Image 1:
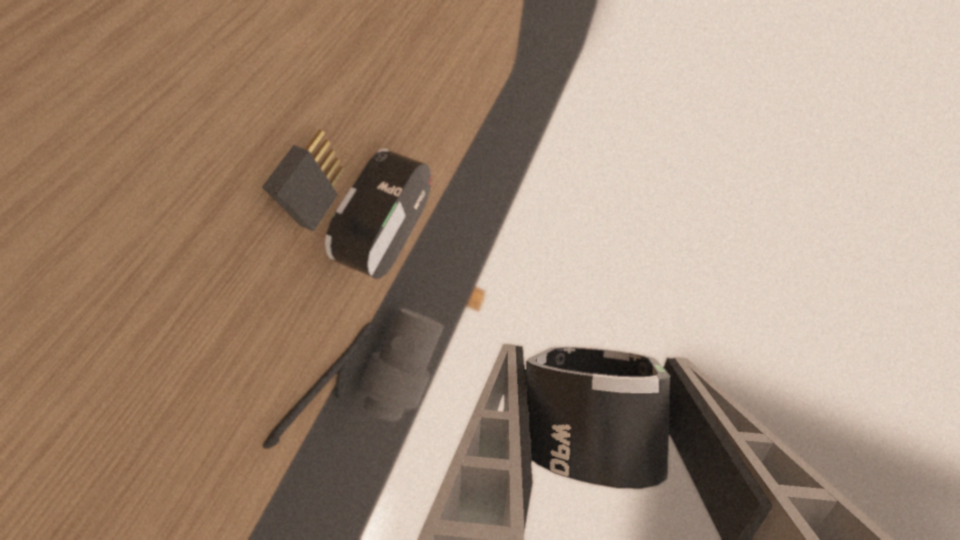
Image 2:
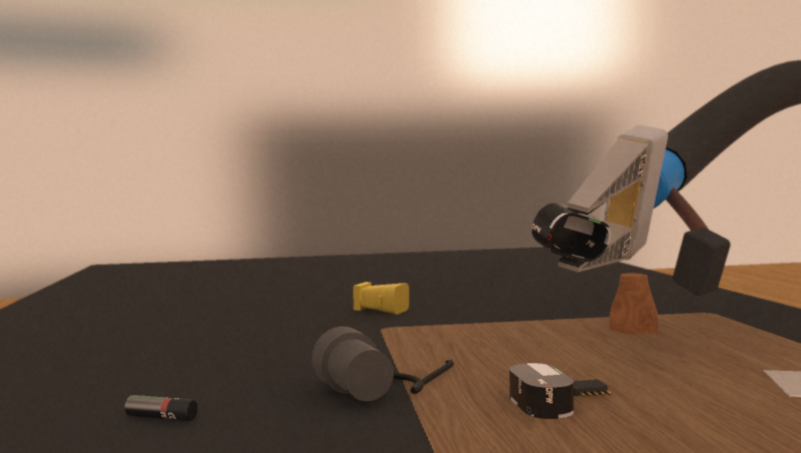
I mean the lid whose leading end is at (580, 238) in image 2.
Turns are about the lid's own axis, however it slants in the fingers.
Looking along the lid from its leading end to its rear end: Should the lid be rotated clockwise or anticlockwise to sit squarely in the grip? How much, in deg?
20° anticlockwise
